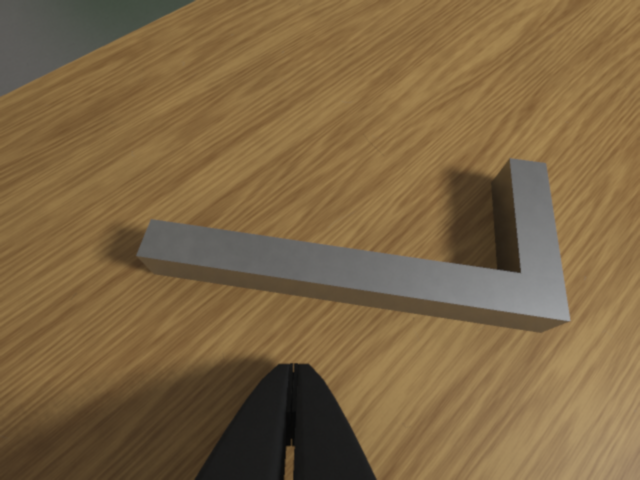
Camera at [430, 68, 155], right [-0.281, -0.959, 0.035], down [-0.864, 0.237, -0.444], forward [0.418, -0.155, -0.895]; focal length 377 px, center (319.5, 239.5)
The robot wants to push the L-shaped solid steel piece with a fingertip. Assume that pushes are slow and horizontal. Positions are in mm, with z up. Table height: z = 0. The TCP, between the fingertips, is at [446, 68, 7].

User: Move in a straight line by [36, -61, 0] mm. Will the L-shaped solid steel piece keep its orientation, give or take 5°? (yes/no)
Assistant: yes

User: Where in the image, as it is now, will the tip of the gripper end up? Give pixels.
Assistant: [408, 254]

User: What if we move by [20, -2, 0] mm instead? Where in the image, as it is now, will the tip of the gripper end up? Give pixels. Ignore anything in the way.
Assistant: [285, 324]
